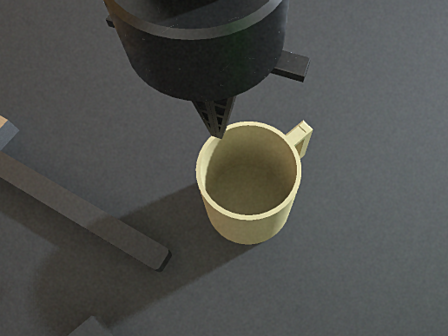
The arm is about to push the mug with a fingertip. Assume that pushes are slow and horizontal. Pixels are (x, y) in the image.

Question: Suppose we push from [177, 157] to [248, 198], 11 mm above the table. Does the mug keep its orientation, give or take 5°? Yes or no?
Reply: No
